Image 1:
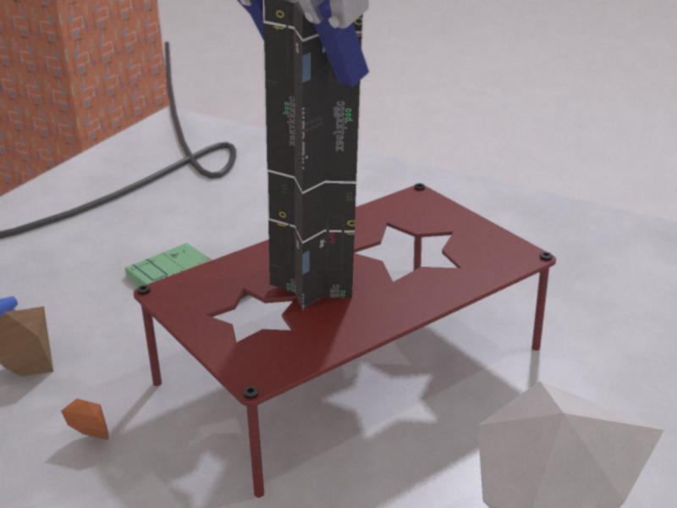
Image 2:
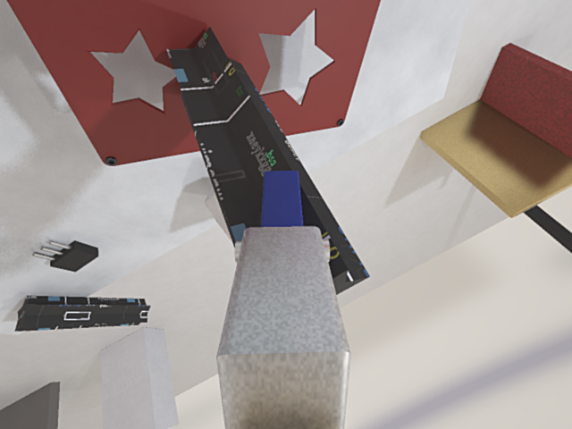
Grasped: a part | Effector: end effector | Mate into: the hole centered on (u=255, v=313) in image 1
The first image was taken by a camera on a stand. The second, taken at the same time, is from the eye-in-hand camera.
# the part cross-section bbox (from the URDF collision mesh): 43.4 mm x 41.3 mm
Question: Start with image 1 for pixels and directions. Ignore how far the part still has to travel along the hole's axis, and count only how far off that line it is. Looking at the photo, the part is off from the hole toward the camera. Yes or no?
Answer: No
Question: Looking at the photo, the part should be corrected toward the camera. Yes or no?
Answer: Yes
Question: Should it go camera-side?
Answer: Yes.
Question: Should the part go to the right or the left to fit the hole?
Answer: It should go to the left.
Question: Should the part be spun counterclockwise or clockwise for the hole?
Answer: Clockwise
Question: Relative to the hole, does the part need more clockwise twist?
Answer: Yes.
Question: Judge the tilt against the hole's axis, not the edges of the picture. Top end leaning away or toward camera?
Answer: toward
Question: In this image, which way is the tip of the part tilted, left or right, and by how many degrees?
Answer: Left, 2 degrees
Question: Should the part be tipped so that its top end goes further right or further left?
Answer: left
